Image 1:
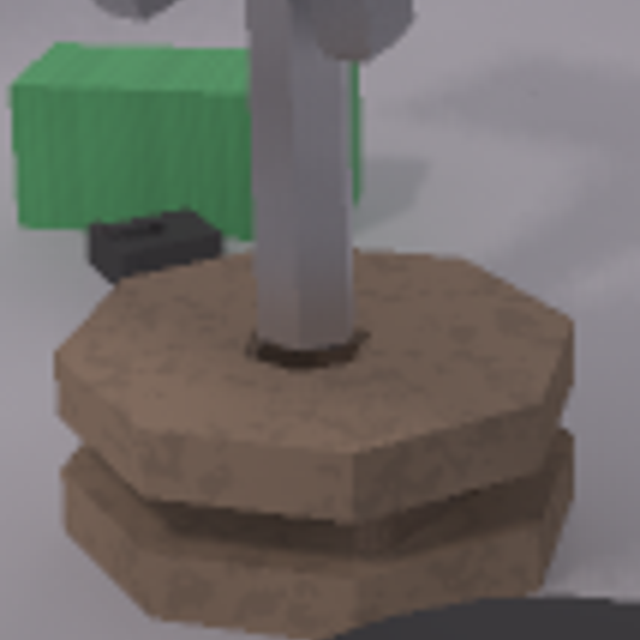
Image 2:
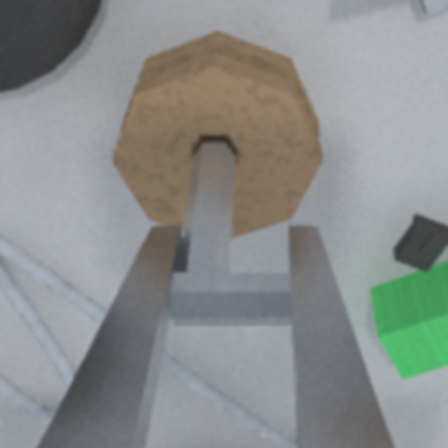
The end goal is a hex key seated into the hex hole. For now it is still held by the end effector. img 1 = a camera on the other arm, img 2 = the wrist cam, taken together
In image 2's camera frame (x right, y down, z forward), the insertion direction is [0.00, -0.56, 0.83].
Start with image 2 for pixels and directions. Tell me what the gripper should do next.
It's lined up and straight, so slide it straight in.
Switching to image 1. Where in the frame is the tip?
(307, 335)
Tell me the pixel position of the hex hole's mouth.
(307, 344)
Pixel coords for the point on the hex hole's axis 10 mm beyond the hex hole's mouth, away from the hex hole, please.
(304, 244)
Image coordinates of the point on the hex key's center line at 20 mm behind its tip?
(300, 133)
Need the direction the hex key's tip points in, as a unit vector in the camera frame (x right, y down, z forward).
[0.05, 0.97, 0.26]
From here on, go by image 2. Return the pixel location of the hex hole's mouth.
(214, 154)
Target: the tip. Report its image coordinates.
(214, 156)
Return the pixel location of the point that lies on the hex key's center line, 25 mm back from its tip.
(208, 223)
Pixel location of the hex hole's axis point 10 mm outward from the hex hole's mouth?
(212, 179)
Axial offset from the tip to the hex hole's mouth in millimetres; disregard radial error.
0.8 mm
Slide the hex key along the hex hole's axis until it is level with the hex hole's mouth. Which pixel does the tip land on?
(214, 154)
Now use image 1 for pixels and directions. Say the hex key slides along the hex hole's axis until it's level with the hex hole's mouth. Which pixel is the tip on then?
(307, 344)
